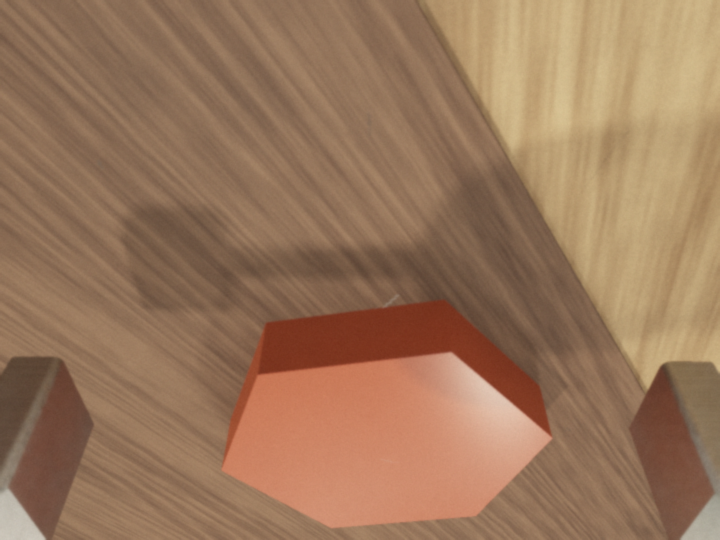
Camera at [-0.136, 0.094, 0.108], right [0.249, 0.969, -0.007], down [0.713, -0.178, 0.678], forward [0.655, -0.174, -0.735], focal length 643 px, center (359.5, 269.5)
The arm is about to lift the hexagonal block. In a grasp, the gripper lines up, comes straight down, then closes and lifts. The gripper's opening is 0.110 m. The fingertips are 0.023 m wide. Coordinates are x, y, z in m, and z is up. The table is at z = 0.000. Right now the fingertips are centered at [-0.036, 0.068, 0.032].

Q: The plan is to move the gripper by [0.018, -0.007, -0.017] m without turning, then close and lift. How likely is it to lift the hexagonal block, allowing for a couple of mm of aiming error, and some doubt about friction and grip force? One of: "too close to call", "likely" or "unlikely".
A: too close to call
